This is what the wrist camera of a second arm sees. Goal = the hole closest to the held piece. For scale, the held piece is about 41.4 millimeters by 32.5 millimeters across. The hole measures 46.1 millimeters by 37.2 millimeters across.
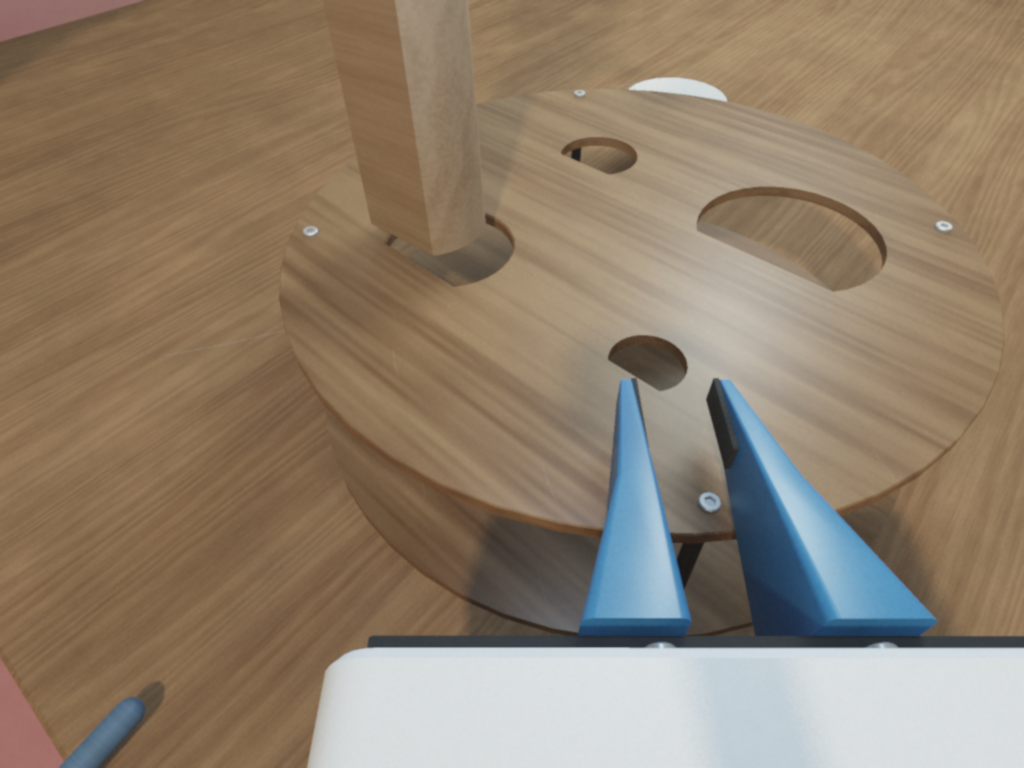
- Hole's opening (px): (448, 245)
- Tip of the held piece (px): (426, 225)
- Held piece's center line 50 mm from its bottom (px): (404, 74)
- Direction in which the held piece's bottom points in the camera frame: [0.04, 0.73, 0.68]
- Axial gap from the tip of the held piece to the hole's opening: 0.62 cm
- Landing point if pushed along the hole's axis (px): (429, 240)

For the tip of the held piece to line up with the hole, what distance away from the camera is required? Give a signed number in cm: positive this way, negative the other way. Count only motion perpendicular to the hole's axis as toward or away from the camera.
-0.42

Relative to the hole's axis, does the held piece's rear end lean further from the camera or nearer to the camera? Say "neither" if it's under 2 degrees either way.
Further

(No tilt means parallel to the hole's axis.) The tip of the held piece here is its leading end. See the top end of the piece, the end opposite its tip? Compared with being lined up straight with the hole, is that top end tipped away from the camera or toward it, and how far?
Away from the camera, 5 degrees.

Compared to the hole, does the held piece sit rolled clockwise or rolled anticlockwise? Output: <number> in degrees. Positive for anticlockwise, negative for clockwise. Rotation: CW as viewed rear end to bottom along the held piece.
0
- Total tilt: 5 degrees
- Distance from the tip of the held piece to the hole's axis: 0.79 cm
